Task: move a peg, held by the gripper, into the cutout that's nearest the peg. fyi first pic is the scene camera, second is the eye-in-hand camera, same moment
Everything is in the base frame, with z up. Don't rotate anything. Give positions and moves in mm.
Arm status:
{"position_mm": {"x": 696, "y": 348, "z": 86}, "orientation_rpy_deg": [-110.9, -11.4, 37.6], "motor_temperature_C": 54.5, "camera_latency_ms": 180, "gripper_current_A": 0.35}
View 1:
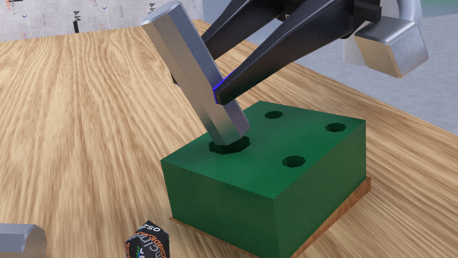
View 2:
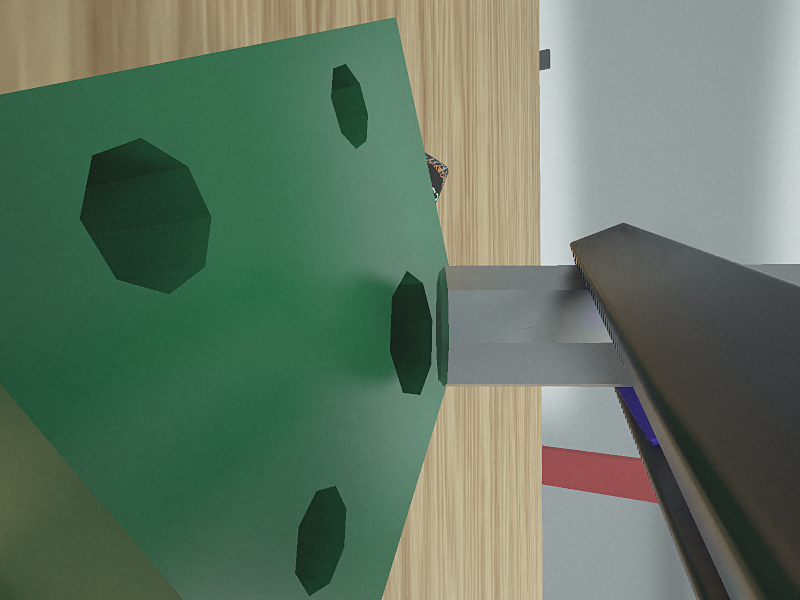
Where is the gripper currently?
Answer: {"x": 696, "y": 348, "z": 86}
